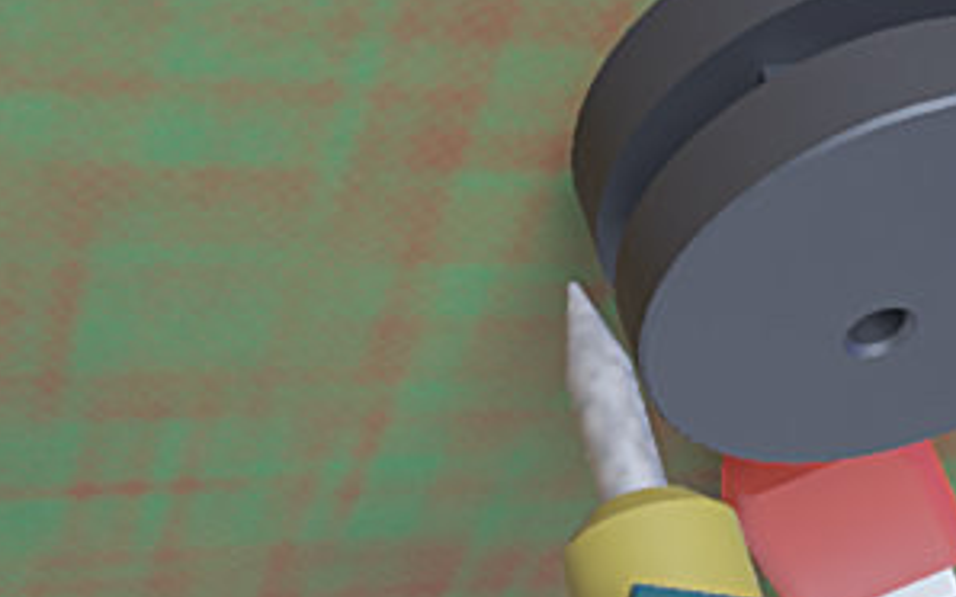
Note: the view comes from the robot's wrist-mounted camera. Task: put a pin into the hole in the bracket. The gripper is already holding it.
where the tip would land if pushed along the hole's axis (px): (551, 225)
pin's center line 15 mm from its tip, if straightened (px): (641, 487)
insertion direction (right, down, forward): [-0.30, -0.87, 0.40]
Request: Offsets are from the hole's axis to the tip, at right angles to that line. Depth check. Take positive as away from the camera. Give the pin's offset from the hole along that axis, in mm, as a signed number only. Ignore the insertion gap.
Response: -25.2
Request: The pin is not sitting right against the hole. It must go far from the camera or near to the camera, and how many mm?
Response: Far from the camera, by 25.2 mm.
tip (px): (572, 285)
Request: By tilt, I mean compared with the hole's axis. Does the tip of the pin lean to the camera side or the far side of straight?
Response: It leans to the camera side, by 6°.
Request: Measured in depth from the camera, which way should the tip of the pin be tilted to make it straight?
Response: Away from the camera
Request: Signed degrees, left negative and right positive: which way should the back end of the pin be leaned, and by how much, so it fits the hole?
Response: +2°
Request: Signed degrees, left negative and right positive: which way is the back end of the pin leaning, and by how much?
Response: -2°
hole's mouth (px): (880, 332)
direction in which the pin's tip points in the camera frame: [-0.28, -0.91, 0.30]
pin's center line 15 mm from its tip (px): (636, 501)
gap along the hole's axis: 4.7 mm
